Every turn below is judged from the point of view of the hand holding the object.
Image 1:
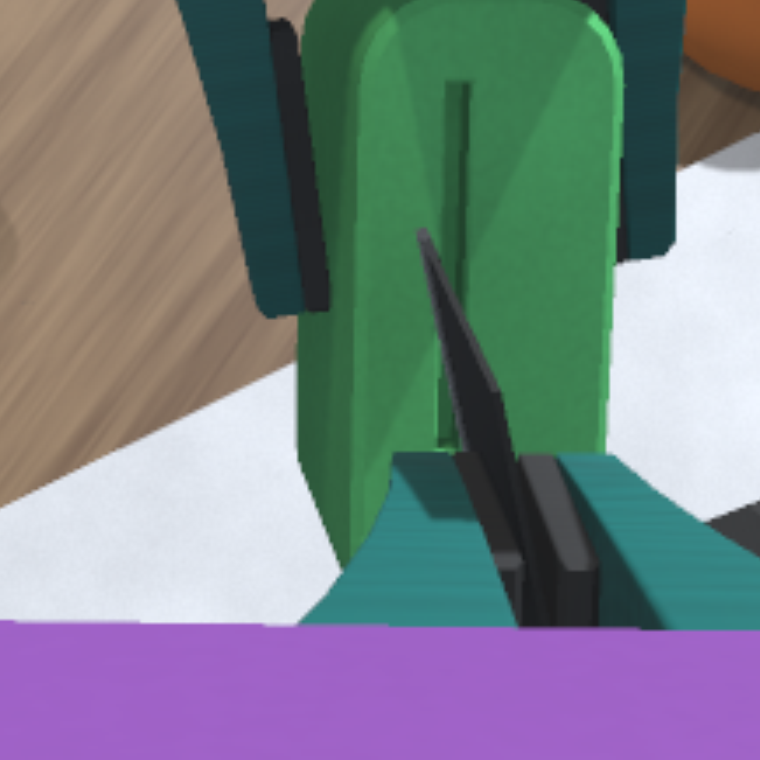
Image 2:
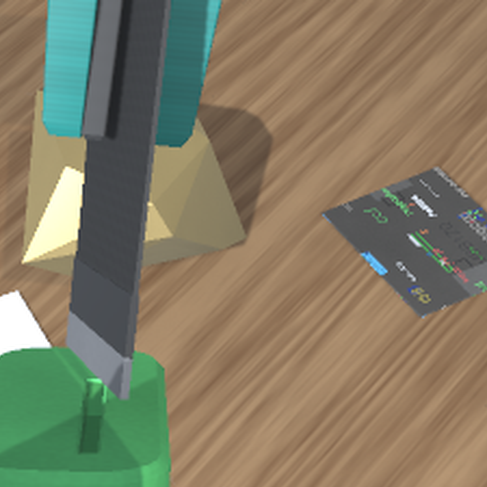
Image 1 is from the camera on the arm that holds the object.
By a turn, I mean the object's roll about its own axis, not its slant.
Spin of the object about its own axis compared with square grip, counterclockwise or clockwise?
counterclockwise
